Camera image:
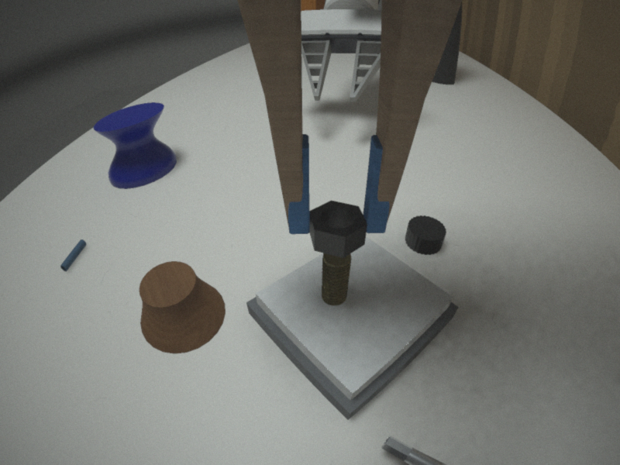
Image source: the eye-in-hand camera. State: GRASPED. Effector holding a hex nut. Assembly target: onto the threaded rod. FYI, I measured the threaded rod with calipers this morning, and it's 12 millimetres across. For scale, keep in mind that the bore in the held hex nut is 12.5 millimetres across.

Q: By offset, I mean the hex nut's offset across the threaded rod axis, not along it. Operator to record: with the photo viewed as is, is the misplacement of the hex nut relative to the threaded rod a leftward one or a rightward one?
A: Leftward
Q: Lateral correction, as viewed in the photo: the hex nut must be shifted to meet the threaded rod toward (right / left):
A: Right
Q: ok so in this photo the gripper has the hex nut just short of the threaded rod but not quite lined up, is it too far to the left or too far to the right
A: too far to the left
